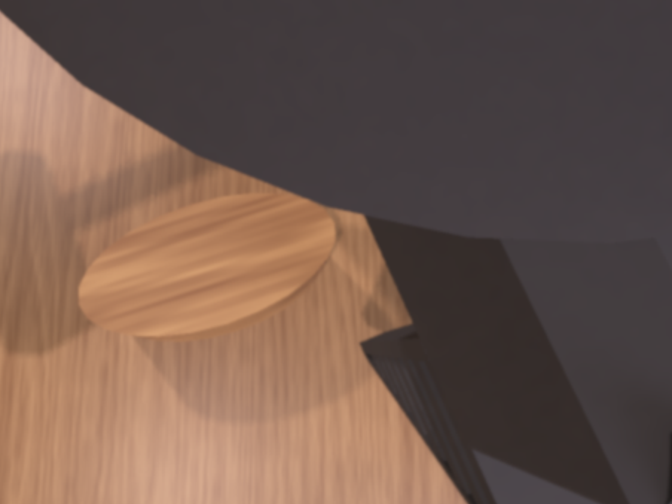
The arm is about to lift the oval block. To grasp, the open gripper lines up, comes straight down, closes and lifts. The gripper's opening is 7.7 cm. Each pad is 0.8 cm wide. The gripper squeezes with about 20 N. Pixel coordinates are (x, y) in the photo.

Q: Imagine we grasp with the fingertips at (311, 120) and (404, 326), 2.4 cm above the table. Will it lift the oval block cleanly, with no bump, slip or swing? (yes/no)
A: no
